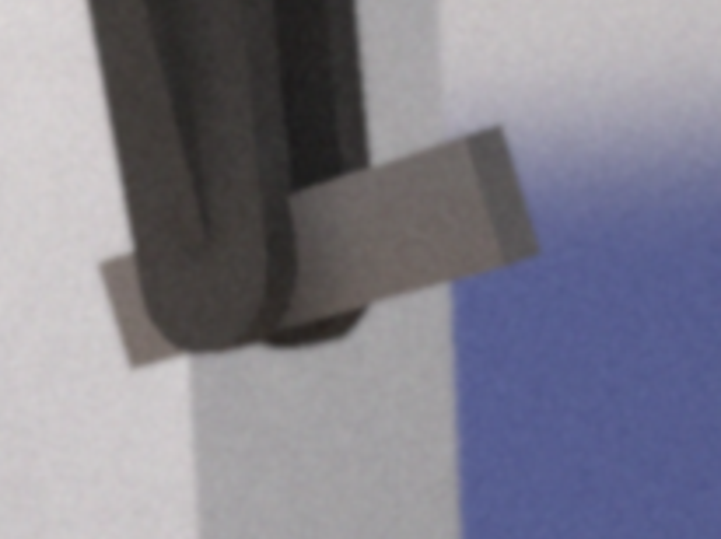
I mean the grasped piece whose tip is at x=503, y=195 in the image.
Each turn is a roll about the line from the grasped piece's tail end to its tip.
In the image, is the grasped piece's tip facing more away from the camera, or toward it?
toward
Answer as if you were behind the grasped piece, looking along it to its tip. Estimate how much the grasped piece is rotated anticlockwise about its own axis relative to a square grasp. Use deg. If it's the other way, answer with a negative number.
-12
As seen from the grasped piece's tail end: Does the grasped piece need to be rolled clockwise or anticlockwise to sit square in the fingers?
anticlockwise
